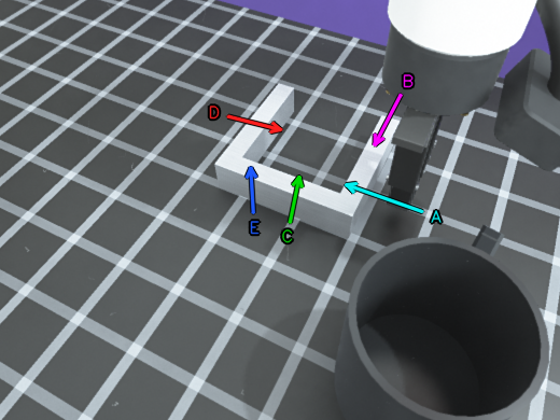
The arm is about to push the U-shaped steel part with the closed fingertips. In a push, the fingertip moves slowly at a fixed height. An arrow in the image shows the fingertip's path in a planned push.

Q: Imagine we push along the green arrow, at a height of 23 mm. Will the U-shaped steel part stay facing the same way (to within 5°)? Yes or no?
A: Yes

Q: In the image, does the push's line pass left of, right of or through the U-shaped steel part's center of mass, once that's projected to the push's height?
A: Through it

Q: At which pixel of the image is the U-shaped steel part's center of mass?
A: [303, 163]

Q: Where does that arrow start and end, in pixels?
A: From [290, 222] to [299, 177]
